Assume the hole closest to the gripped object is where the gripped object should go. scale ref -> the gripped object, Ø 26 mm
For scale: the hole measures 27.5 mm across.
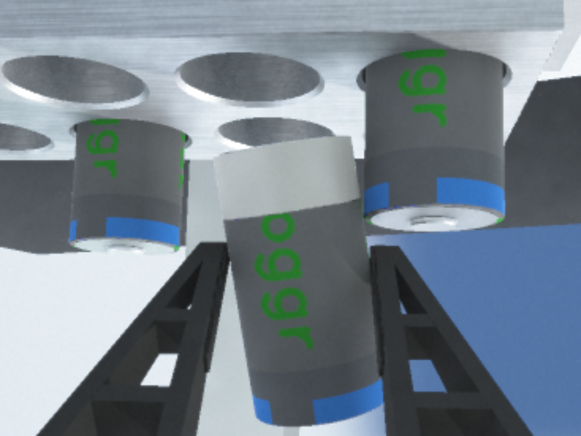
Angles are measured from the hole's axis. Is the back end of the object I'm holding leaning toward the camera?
No.

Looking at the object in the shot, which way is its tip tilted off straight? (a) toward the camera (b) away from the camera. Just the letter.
a

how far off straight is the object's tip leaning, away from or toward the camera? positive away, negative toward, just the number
-14°

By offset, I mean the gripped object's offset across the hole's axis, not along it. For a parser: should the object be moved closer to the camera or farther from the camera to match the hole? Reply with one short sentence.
It should be moved farther from the camera.

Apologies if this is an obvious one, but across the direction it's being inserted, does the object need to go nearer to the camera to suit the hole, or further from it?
further

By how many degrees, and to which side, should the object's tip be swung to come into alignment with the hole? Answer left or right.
11 degrees, right

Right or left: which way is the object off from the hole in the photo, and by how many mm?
Right, 6 mm

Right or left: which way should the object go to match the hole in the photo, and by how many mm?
Left, 6 mm
